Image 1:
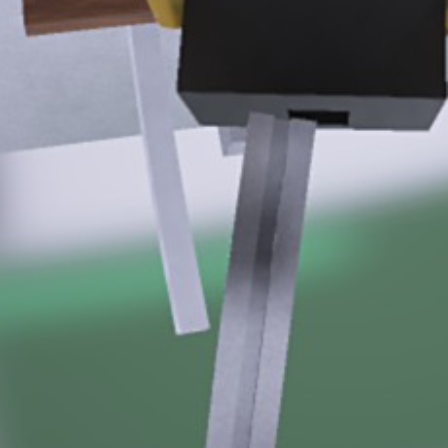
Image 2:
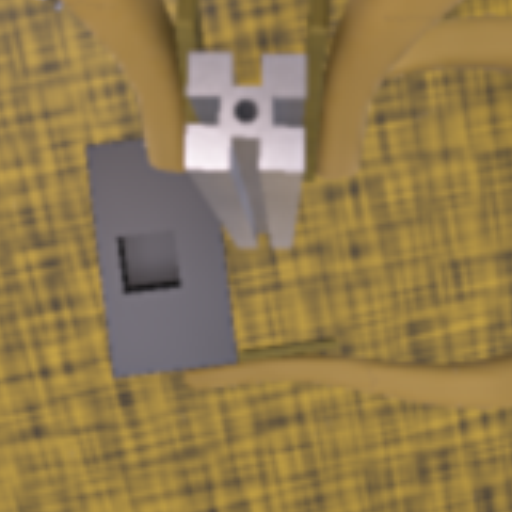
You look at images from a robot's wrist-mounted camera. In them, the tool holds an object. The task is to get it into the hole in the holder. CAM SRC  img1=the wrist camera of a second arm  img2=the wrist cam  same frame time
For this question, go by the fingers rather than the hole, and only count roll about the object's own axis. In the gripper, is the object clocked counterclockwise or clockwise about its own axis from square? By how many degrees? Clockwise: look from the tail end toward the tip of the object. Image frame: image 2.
Counterclockwise, 1°

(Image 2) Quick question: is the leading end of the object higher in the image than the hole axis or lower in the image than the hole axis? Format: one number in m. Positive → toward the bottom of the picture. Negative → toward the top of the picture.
-0.0078

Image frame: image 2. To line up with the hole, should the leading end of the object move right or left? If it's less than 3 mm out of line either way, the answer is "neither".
Left

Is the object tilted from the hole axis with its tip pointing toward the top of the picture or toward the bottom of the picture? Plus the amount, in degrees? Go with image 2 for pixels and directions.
Down, 6°

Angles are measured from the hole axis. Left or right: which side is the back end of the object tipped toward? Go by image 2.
Left
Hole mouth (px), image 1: (318, 117)
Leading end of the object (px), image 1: (281, 122)
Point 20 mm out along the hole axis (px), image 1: (315, 225)
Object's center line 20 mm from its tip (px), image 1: (263, 251)
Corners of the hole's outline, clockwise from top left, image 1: (287, 109), (349, 111), (348, 125), (290, 123)
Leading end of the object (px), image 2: (265, 221)
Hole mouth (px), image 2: (148, 262)
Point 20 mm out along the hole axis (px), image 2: (145, 268)
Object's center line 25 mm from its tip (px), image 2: (263, 211)
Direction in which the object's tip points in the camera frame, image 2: [-0.03, -0.01, 1.00]
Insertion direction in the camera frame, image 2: [-0.10, -0.10, 0.99]
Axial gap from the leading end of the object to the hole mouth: 0.0064 m
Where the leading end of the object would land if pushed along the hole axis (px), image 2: (263, 220)
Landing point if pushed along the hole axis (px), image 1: (282, 82)

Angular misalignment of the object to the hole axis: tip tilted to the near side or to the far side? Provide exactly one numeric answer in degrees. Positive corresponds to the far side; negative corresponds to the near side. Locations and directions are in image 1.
-4
